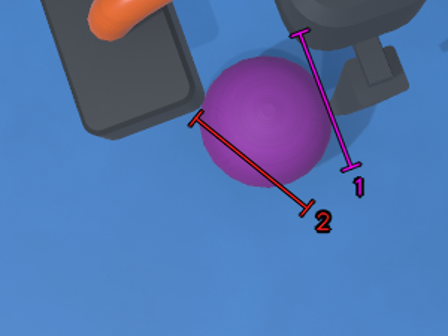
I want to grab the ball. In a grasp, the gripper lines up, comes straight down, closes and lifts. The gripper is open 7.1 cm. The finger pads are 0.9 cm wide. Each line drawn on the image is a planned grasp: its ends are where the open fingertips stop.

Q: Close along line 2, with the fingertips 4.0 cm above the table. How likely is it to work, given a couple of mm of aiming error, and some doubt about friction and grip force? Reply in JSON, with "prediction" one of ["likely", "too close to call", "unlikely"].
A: {"prediction": "unlikely"}
